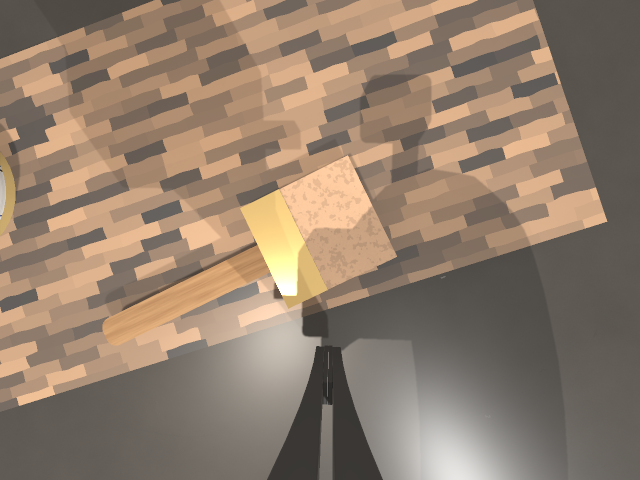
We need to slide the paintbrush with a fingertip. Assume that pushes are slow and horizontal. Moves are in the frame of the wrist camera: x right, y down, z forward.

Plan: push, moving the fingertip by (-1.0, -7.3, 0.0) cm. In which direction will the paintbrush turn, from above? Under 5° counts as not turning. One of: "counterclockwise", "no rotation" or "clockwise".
counterclockwise

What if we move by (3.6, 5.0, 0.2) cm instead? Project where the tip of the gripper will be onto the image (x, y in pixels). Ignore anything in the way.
(386, 434)

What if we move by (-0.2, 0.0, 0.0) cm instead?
(324, 354)
